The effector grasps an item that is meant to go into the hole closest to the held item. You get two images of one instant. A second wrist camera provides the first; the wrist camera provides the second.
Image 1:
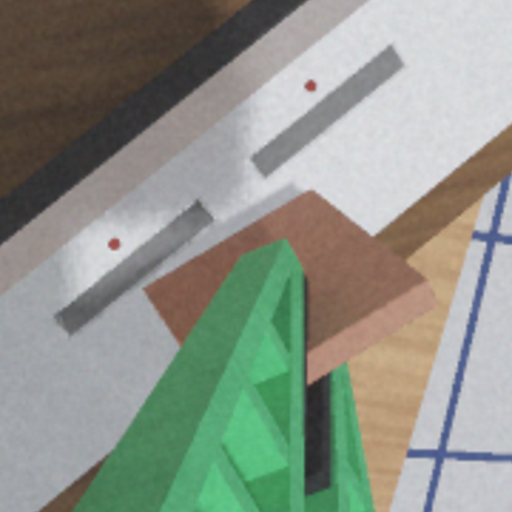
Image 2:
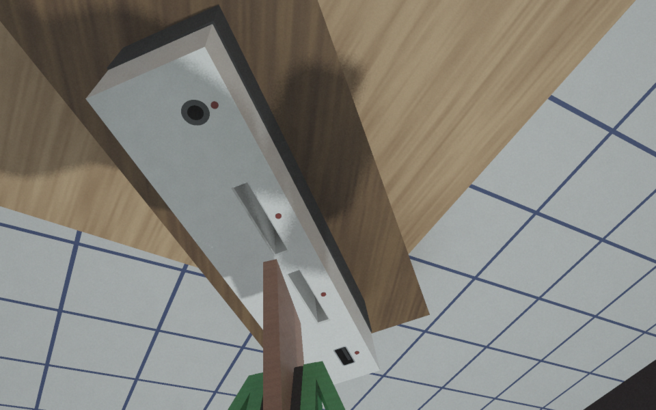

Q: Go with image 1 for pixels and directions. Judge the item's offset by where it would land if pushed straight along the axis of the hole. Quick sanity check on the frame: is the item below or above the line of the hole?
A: Above
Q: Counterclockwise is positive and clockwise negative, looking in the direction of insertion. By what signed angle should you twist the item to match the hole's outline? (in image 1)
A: +9°
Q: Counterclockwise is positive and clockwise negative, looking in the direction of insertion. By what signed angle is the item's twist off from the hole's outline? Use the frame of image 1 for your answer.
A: -9°
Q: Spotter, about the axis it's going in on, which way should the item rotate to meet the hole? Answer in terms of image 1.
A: Counterclockwise
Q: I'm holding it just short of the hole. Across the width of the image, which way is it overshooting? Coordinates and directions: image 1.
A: To the right.
